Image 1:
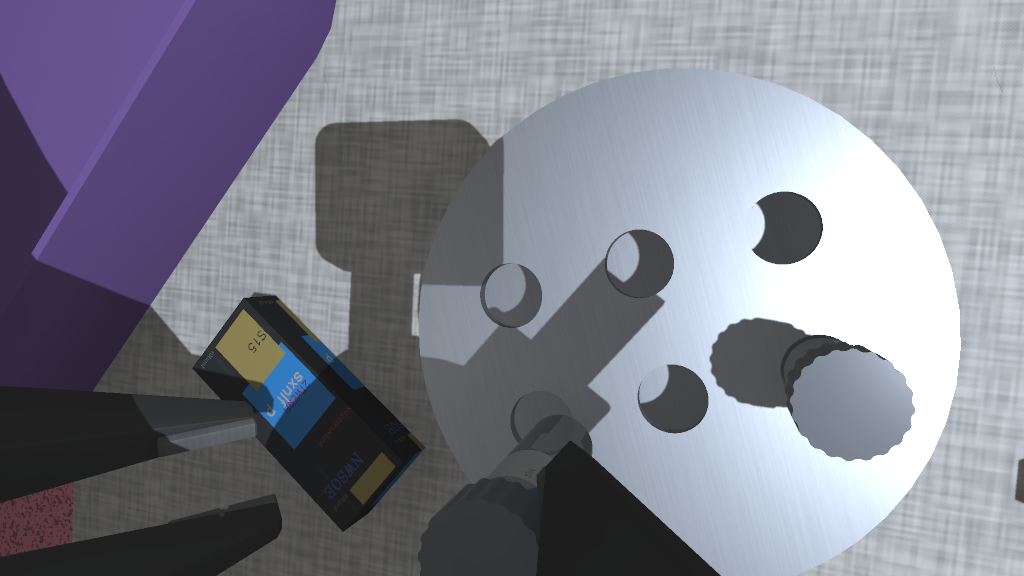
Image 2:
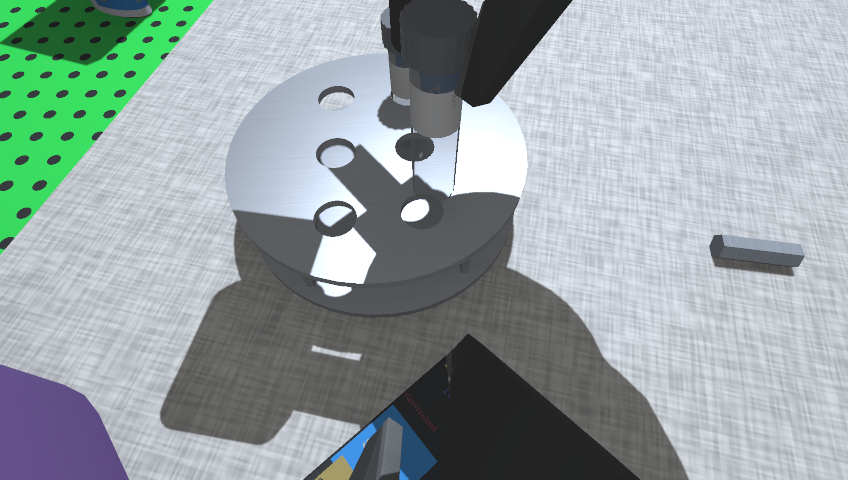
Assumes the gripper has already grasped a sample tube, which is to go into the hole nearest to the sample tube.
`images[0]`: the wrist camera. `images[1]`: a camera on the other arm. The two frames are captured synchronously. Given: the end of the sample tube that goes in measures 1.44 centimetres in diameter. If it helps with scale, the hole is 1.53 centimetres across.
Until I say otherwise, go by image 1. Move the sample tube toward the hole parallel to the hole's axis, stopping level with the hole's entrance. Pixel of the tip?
[566, 438]
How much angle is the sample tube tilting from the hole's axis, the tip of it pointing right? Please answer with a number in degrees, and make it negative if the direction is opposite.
-2
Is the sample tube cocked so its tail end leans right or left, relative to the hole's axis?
right
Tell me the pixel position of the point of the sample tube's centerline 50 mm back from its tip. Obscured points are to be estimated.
[501, 533]
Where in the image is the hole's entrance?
[541, 423]
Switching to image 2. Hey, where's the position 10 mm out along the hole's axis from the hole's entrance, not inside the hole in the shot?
[421, 194]
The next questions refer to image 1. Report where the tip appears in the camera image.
[560, 445]
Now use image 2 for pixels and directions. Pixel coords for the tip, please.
[433, 187]
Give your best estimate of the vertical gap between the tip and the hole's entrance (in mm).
6.4 mm
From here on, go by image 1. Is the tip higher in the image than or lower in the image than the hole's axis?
lower
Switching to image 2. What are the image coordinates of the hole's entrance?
[422, 211]
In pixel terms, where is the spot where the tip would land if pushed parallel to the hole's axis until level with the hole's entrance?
[433, 198]
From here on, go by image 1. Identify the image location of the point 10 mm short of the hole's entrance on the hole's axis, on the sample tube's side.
[530, 433]
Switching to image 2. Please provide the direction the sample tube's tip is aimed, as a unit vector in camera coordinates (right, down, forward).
[0.00, 0.55, 0.84]
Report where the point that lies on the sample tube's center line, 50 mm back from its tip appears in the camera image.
[437, 58]
